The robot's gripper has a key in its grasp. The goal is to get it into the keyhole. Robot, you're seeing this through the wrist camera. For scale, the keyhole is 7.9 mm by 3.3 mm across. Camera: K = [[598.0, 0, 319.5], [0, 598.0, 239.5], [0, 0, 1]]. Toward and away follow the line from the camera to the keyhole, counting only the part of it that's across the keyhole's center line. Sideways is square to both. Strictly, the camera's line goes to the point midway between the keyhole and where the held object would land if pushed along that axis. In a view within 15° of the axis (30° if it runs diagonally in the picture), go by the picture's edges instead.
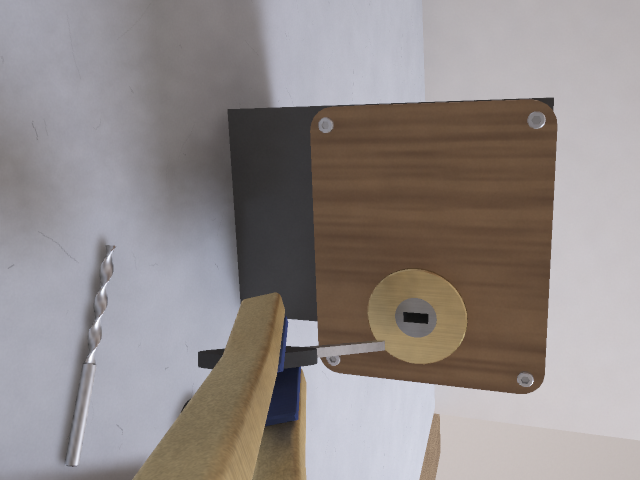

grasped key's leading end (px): [382, 344]
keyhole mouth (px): [415, 317]
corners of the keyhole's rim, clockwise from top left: [403, 311], [428, 313], [428, 323], [403, 321]
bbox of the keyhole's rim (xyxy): [403, 311, 428, 323]
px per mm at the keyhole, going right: 3.3
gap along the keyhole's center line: 10 mm
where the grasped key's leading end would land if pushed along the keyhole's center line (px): [389, 332]

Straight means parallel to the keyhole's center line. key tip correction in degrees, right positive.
-33

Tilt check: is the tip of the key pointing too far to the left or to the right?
right

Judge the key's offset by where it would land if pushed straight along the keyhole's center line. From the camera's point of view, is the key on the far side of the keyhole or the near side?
The far side

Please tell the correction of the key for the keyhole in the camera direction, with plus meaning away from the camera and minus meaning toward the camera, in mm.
-9 mm

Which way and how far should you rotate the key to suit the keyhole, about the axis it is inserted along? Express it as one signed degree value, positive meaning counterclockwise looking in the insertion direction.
-10°

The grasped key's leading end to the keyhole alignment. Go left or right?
right
